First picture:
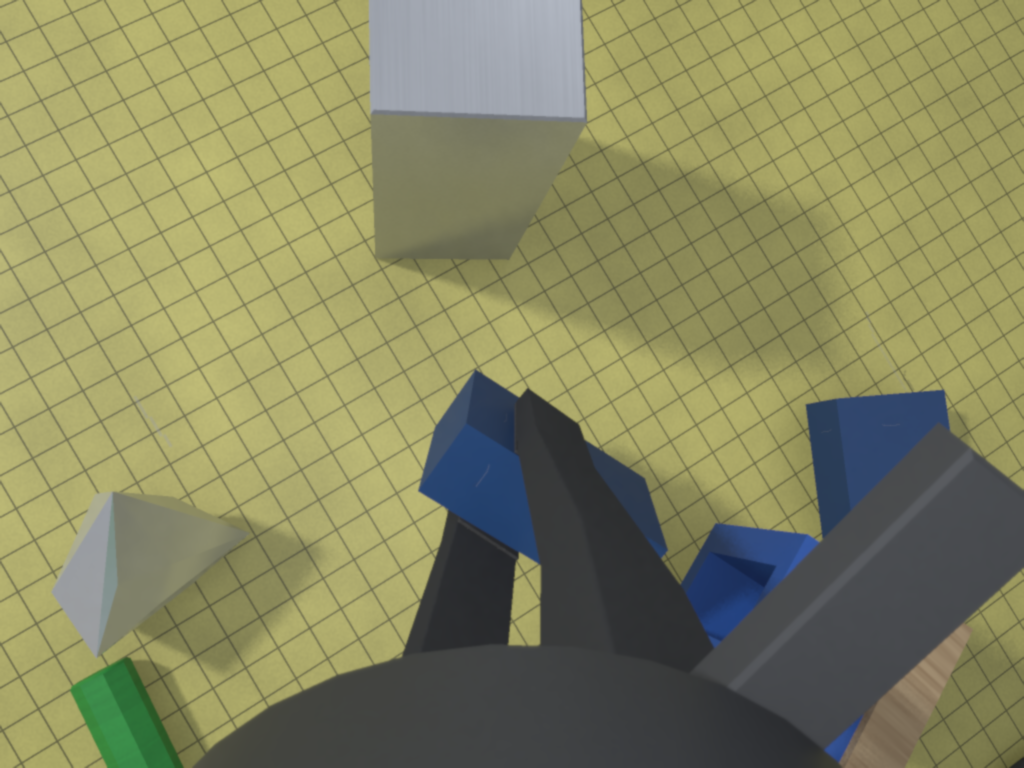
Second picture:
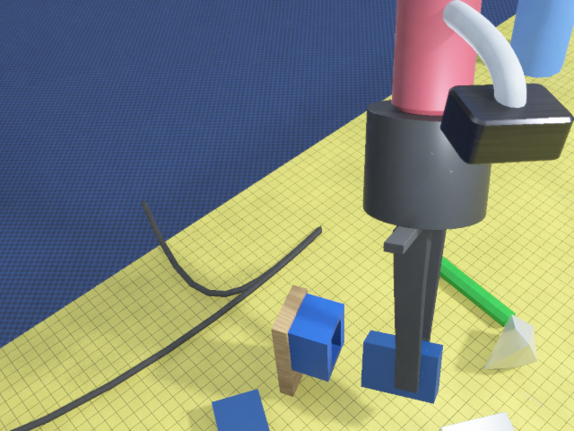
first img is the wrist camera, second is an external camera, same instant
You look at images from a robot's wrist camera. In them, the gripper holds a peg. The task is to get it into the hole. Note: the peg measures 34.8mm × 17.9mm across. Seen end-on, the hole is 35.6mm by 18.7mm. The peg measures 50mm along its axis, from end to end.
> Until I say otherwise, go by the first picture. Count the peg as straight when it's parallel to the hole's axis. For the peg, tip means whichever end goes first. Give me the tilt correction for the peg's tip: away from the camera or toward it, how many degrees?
Toward the camera, 6°

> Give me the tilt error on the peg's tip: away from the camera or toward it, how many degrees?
Away from the camera, 6°

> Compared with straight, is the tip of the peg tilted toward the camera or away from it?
The tip is tilted 6° away from the camera.

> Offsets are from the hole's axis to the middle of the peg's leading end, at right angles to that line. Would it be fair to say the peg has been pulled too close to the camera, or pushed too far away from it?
pushed

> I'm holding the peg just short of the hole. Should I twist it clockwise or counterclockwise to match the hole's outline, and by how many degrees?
Counterclockwise, 26 degrees.

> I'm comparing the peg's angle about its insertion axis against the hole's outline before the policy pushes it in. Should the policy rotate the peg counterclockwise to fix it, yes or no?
Yes.
